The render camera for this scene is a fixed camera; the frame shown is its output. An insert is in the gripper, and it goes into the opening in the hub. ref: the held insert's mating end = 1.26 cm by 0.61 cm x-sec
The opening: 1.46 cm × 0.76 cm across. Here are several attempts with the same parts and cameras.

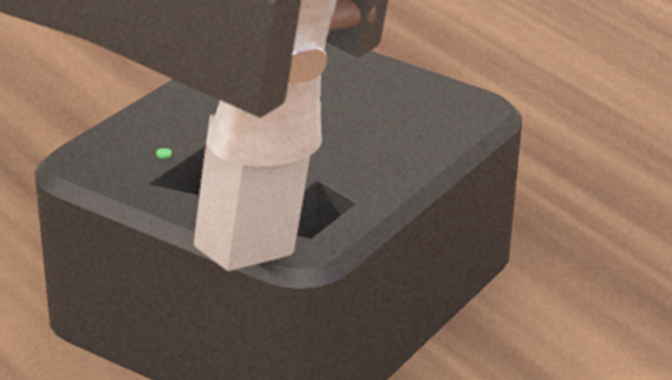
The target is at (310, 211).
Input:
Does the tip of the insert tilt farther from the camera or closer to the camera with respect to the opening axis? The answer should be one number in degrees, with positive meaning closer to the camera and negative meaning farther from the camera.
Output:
-3
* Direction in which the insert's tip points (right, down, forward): [-0.21, 0.78, 0.59]
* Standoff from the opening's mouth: 2 mm

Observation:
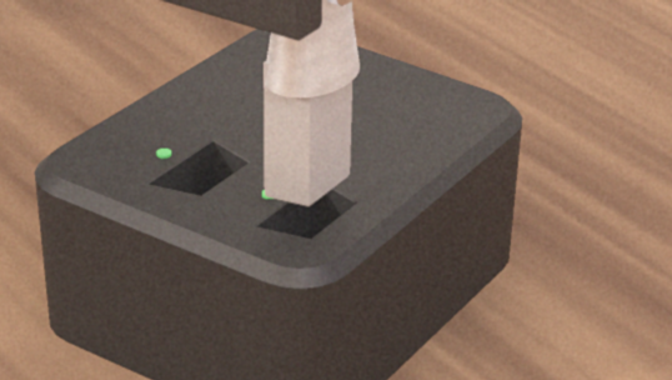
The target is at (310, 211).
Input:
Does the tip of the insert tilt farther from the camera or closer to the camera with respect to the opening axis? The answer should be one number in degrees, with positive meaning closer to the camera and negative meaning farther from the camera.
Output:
0
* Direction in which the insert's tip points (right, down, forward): [-0.08, 0.81, 0.58]
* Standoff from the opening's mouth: 4 mm

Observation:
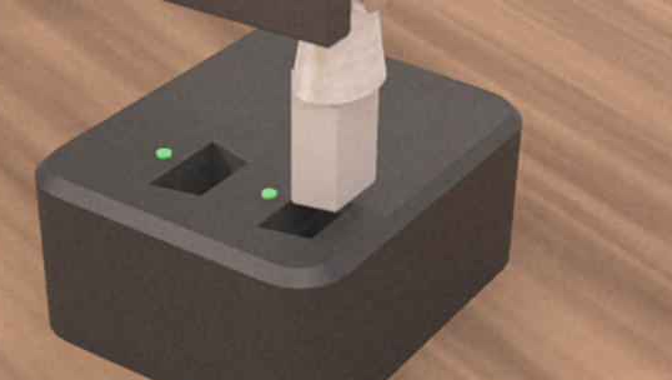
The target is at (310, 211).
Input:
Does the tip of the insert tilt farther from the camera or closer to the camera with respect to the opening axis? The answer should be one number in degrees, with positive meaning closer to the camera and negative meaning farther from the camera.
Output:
0
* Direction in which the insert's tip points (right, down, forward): [-0.08, 0.81, 0.58]
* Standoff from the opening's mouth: 3 mm

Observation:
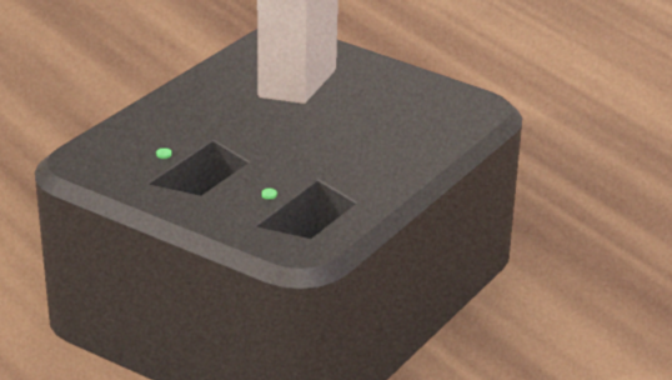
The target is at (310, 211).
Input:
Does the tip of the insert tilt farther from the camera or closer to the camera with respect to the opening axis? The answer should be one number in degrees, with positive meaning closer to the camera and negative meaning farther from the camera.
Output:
-3
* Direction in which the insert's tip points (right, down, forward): [-0.09, 0.78, 0.61]
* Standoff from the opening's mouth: 16 mm

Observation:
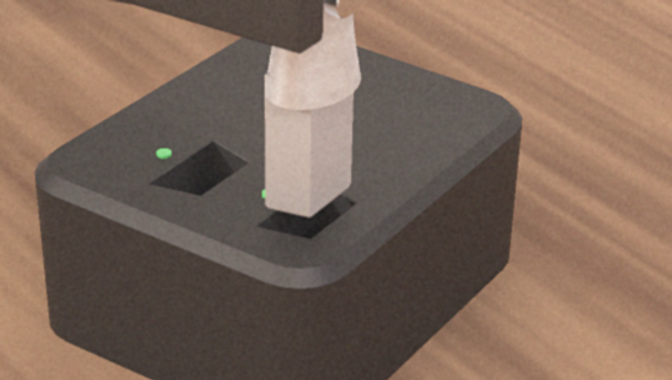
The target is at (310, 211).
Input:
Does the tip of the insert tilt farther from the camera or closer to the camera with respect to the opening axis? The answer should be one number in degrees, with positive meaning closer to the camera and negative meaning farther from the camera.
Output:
0
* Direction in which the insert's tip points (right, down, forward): [-0.08, 0.81, 0.58]
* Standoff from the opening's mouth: 3 mm
